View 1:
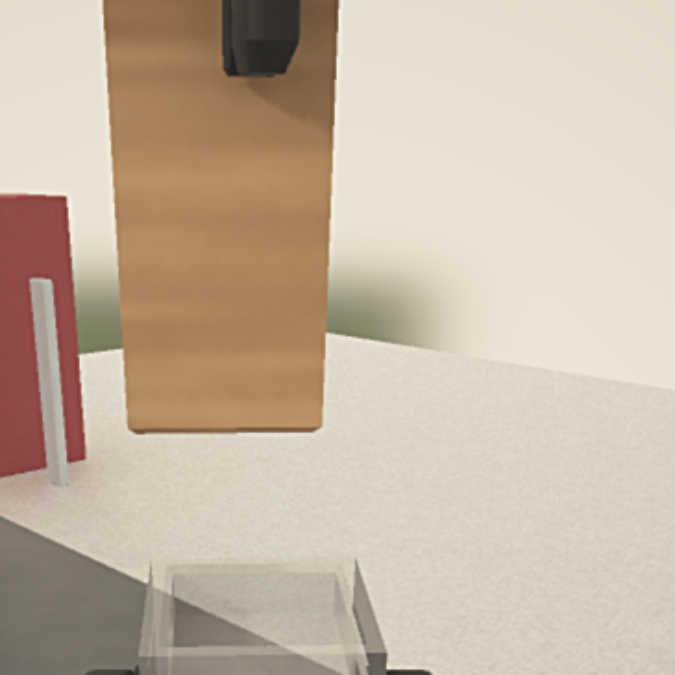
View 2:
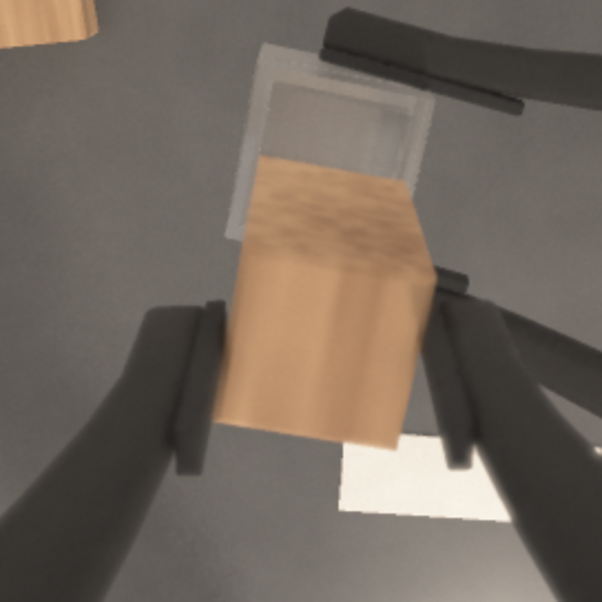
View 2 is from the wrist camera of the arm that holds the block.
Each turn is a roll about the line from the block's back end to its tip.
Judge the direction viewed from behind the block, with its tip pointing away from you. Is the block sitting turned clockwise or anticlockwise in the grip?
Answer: Clockwise
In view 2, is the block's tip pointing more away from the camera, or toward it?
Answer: Away
